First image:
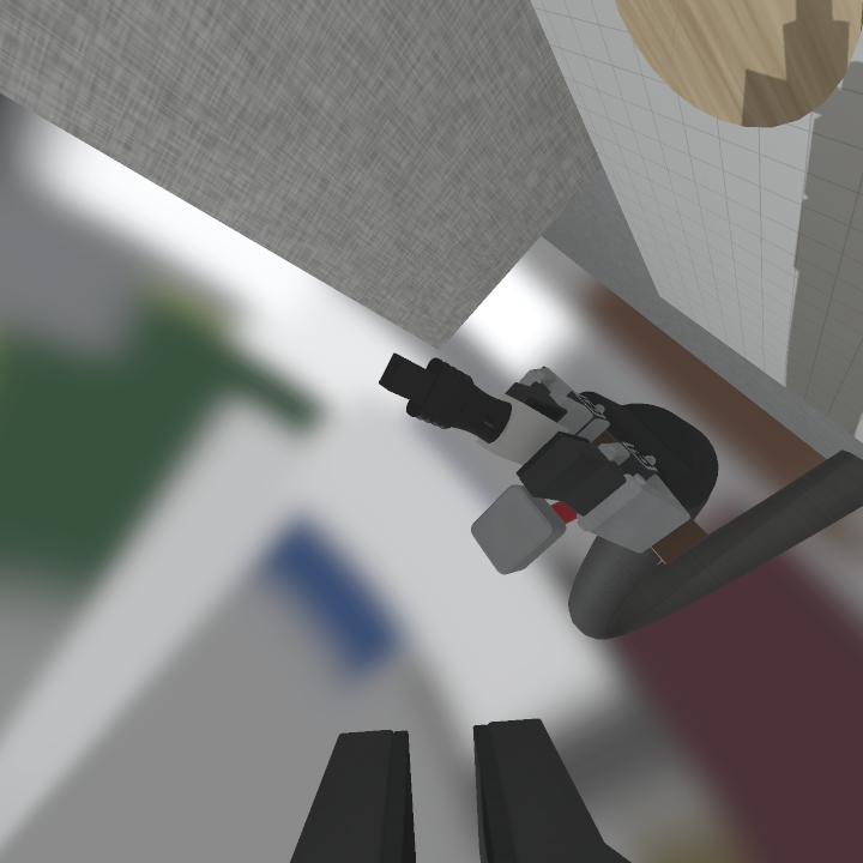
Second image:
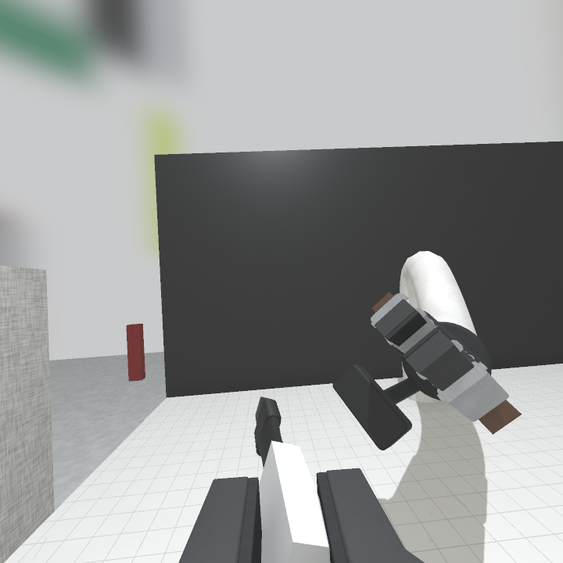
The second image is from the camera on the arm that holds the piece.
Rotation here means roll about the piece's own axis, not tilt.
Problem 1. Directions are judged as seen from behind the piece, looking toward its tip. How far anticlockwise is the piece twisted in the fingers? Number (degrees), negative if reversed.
-19.8
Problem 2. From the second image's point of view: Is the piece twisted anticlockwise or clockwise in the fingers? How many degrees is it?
clockwise, 19.8°
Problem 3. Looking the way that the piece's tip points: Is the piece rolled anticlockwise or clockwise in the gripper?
clockwise
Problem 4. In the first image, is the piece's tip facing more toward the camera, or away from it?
toward
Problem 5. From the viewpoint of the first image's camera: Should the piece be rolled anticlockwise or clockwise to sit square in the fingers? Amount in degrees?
clockwise, 19.8°
